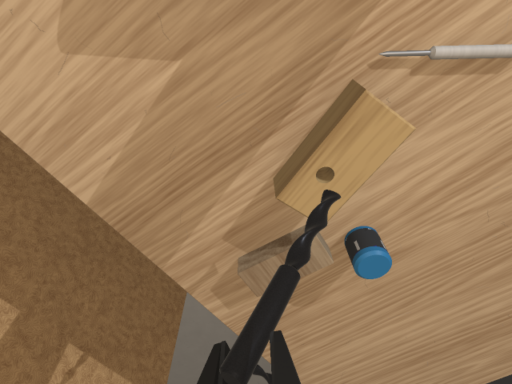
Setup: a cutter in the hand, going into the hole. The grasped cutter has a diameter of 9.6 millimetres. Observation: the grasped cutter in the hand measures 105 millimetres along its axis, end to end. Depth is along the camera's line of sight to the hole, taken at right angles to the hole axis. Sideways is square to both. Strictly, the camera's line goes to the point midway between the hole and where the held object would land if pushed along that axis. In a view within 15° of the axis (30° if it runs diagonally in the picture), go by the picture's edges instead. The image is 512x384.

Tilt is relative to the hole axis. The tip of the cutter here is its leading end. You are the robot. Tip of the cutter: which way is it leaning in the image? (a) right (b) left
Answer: a

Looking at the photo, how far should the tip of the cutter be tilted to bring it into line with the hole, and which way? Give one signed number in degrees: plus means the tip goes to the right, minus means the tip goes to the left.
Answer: -28°
